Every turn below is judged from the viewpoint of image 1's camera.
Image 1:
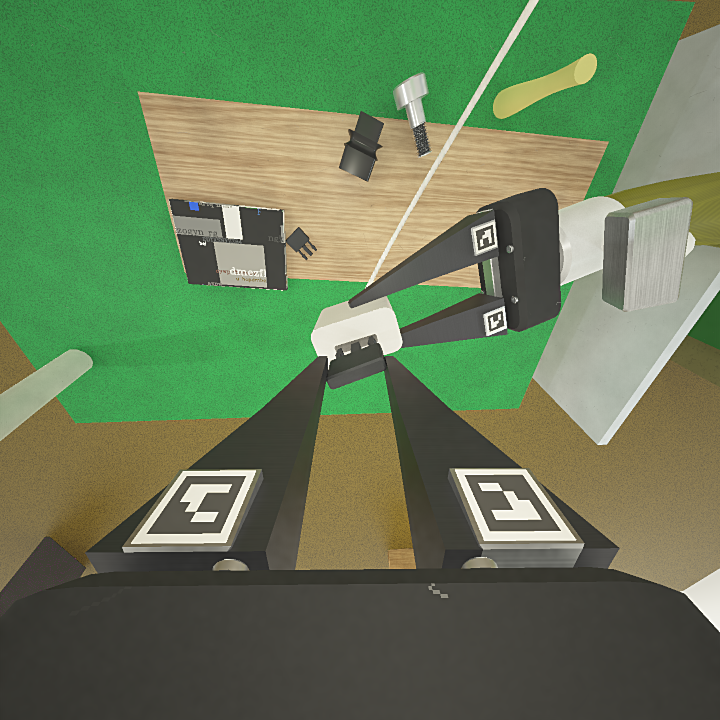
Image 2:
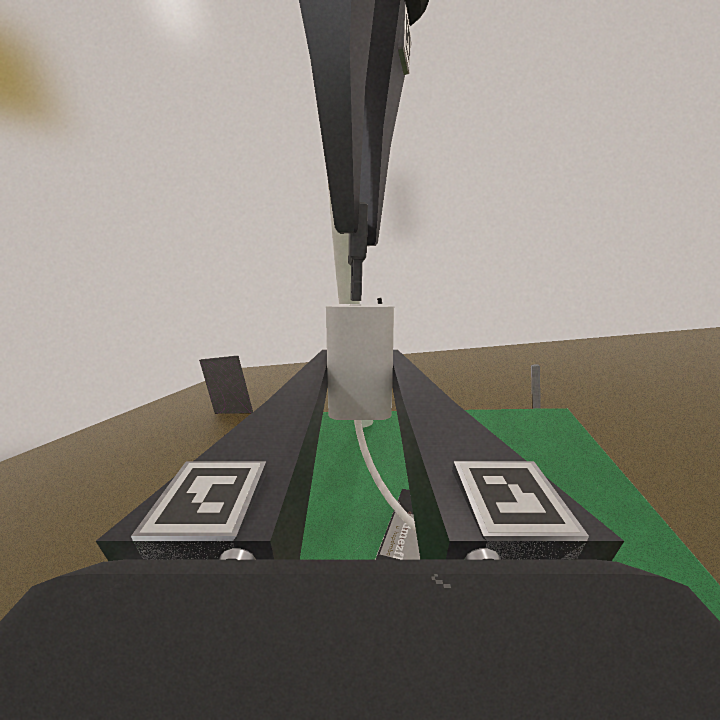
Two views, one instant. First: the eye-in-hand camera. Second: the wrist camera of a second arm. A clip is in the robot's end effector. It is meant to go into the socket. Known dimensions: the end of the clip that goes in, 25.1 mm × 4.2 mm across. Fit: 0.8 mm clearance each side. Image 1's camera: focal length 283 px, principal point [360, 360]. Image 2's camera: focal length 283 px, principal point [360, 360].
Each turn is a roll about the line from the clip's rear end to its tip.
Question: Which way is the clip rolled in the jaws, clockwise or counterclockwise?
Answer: counterclockwise
